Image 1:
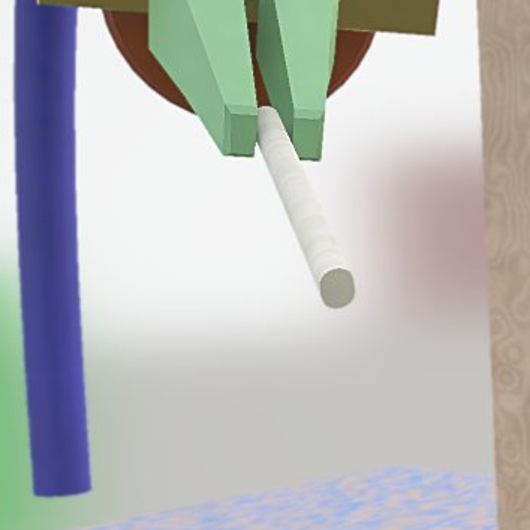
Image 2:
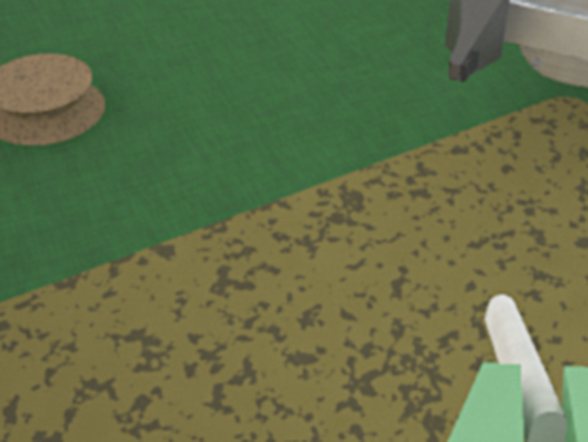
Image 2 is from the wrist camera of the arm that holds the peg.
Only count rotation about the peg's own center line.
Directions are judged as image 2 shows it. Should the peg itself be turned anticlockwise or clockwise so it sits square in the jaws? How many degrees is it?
Anticlockwise, 13°
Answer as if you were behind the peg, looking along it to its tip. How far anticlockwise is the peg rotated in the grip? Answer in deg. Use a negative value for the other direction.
-13
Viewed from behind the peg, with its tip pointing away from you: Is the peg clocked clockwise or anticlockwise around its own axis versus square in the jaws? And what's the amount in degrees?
Clockwise, 13°
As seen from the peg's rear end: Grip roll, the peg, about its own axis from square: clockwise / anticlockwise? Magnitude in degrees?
Clockwise, 13°
